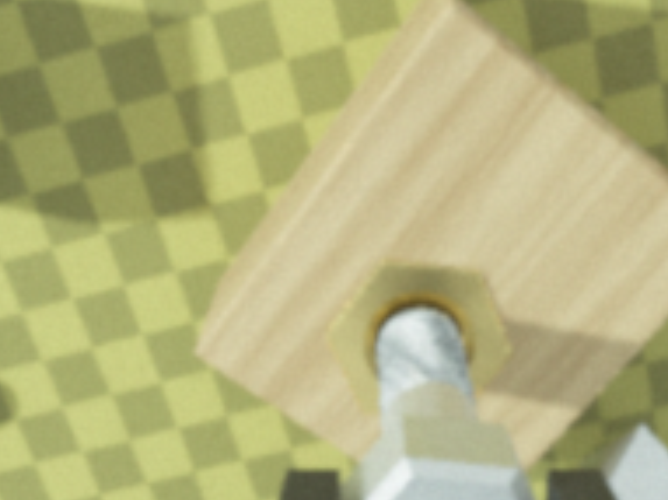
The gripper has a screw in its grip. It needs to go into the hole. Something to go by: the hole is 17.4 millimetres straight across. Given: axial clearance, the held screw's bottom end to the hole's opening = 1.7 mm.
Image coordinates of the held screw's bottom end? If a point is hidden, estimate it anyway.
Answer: (420, 347)
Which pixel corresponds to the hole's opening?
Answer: (419, 345)
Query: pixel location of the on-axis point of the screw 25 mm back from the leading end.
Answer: (427, 402)
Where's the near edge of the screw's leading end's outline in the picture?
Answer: (415, 311)
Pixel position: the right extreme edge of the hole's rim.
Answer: (464, 339)
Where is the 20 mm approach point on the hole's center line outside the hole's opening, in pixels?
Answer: (424, 387)
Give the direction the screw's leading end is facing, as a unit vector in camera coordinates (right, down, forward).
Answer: [0.00, -0.46, 0.89]
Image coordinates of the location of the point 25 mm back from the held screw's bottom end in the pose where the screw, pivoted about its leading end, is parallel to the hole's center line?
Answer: (426, 402)
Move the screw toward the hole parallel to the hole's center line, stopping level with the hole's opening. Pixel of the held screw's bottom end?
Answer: (419, 344)
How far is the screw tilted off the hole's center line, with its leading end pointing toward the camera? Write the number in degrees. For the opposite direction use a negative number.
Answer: 0
